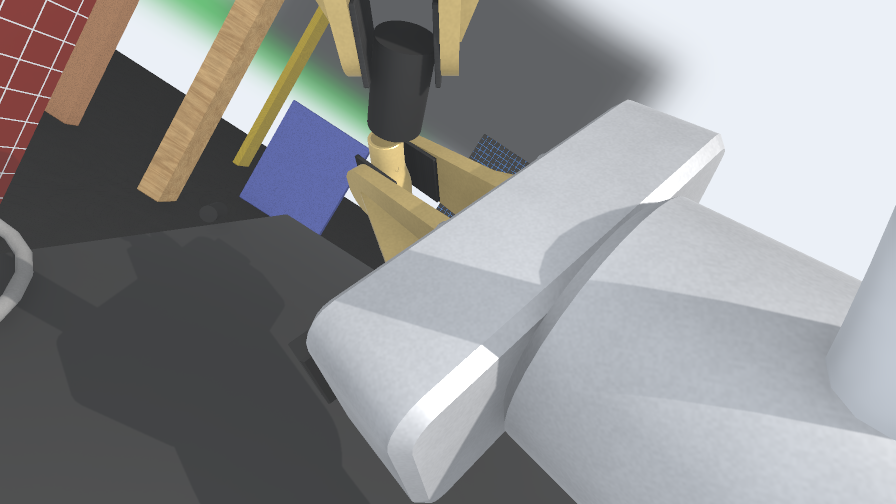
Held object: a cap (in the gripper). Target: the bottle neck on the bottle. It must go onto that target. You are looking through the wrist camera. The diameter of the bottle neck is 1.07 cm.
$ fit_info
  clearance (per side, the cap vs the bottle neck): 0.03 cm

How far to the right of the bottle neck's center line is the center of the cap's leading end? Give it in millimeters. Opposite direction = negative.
3.1

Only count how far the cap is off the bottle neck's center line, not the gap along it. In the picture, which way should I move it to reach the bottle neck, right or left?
left

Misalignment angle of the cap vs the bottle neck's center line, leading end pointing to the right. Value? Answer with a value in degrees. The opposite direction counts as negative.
-10
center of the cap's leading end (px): [394, 125]
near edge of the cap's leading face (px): [396, 143]
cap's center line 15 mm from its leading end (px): [400, 79]
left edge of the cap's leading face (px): [367, 123]
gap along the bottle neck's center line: 4.6 mm
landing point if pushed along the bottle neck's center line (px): [395, 137]
